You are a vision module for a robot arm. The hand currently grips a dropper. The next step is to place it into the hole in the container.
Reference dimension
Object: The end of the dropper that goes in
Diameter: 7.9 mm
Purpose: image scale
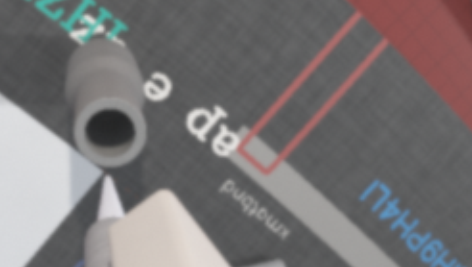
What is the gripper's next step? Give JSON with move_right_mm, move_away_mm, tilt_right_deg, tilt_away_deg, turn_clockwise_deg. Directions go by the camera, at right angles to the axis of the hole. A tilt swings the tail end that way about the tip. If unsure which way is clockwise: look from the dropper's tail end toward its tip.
{"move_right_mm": 1.9, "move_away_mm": -8.2, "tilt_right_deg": 0, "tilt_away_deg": 0, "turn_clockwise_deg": 0}

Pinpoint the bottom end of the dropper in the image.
(107, 179)

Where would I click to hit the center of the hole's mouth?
(110, 133)

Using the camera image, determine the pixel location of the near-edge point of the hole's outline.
(107, 108)

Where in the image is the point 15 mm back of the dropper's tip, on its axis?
(109, 198)

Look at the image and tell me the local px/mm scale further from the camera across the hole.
3.6

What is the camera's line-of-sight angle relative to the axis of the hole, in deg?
14

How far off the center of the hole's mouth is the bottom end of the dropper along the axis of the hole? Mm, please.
Hard to tell when looking along the axis: probably 4 to 27 mm. A look from the side would help.

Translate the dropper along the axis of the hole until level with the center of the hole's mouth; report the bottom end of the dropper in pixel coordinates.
(106, 162)

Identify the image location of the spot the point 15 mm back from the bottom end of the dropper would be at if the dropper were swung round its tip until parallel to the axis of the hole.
(109, 198)
